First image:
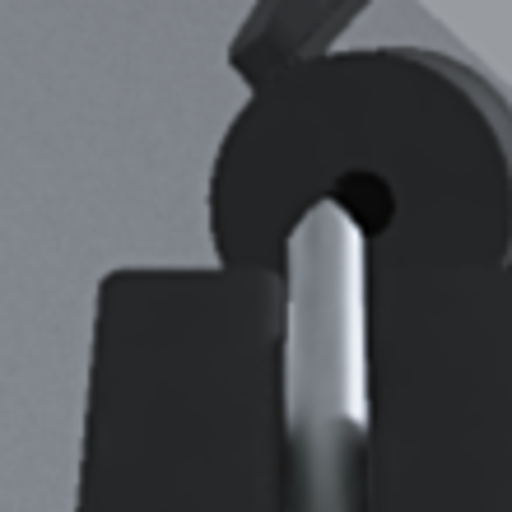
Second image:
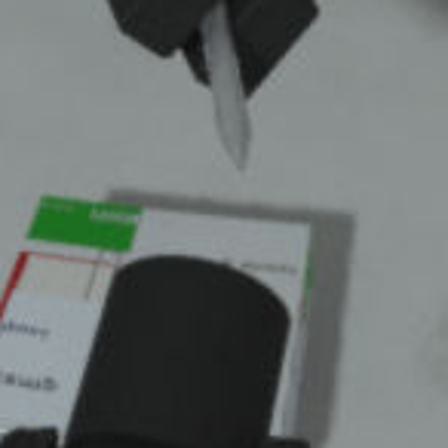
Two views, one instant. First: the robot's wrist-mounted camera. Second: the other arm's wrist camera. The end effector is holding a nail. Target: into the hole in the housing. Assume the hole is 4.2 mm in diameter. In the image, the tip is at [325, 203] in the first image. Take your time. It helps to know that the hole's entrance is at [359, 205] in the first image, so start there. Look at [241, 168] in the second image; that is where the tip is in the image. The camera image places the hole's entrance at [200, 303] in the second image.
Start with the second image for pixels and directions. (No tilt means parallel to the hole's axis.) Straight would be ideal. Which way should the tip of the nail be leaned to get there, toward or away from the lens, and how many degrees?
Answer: Away from the lens, 13.9°
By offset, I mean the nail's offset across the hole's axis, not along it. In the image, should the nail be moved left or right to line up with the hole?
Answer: Left
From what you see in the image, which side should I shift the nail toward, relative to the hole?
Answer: The left
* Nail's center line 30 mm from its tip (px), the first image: [325, 469]
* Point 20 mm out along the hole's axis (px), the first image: [324, 225]
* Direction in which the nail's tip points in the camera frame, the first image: [0.00, -0.22, 0.98]
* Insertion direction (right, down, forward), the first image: [0.10, 0.13, 0.99]
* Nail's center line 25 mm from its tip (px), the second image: [216, 32]
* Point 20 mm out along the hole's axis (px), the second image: [238, 150]
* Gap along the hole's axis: 17.2 mm
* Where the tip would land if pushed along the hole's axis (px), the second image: [208, 302]
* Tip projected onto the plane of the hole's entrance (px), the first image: [356, 188]
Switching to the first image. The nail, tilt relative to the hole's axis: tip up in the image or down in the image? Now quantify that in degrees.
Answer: Up, 20.2°
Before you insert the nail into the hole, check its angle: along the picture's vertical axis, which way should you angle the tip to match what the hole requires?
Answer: Down
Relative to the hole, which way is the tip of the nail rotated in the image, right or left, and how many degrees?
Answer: Left, 5.6 degrees
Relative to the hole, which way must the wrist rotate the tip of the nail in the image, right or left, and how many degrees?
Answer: Right, 5.6 degrees
